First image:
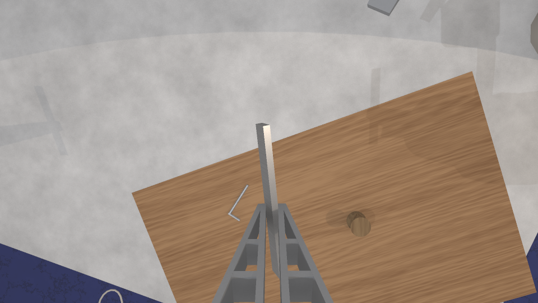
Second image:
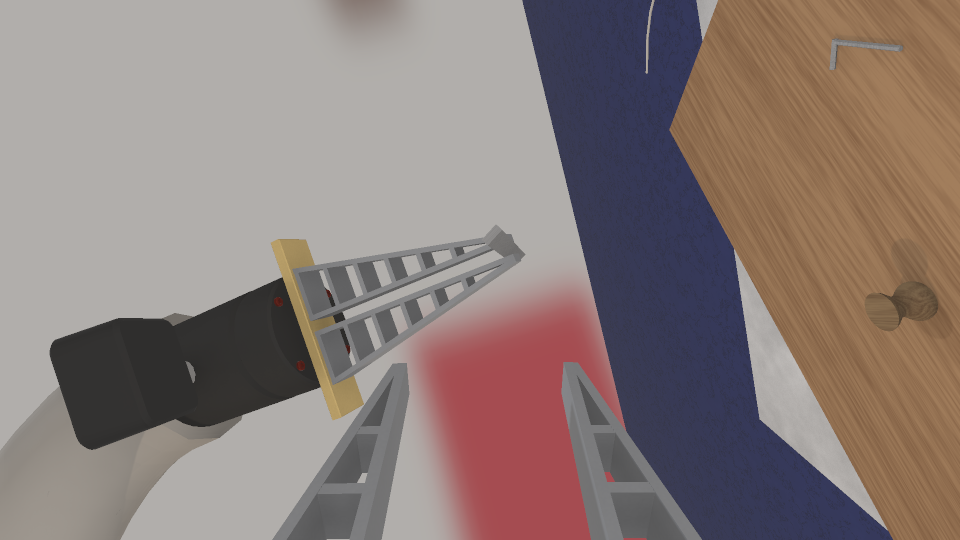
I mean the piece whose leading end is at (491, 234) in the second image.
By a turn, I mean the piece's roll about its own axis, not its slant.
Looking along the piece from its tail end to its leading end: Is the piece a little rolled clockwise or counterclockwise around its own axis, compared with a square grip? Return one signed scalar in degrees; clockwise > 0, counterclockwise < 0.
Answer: 27
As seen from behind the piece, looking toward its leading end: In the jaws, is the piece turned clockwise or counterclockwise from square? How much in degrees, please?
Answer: clockwise, 27°
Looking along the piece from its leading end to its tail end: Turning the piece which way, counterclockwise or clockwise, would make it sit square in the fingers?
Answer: clockwise
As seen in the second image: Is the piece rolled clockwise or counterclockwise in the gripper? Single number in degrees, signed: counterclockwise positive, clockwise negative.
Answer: 27
